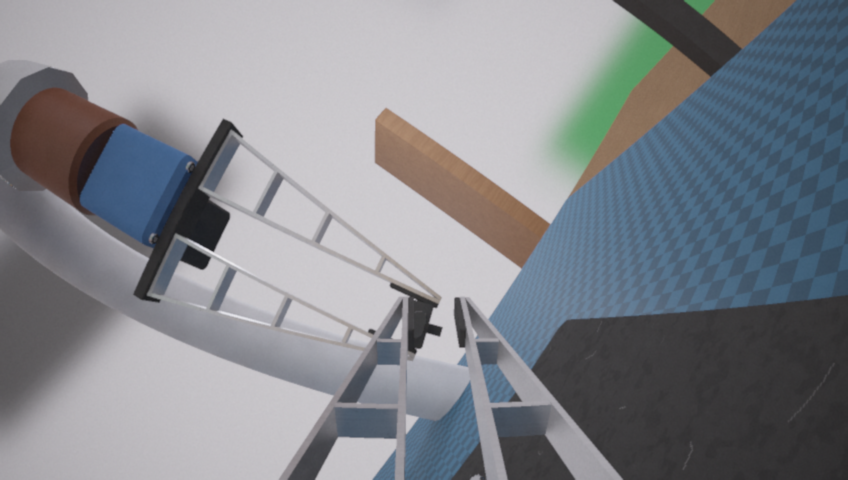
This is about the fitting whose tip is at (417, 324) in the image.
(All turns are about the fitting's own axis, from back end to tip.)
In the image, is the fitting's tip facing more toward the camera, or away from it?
toward

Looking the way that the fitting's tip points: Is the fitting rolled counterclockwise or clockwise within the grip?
clockwise

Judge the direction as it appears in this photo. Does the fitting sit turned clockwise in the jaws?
no

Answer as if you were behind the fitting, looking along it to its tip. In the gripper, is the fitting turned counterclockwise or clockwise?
clockwise
